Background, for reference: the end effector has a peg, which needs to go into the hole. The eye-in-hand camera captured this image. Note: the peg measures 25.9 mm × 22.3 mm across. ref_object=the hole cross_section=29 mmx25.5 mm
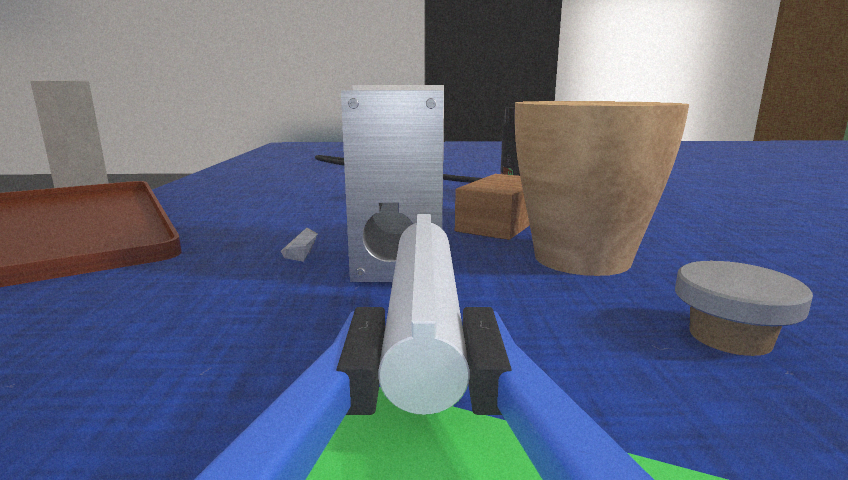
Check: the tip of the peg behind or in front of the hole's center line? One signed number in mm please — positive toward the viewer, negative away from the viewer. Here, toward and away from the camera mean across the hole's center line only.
+3.3
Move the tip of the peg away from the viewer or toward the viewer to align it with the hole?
Away
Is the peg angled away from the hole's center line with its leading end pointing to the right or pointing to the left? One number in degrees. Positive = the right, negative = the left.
+0.1
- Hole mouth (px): (389,236)
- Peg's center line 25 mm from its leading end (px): (424,265)
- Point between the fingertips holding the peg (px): (424,326)
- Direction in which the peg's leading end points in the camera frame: [0.00, -0.30, 0.96]
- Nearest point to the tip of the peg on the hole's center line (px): (386,248)
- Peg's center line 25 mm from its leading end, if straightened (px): (424,265)
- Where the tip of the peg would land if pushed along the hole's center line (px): (423,233)
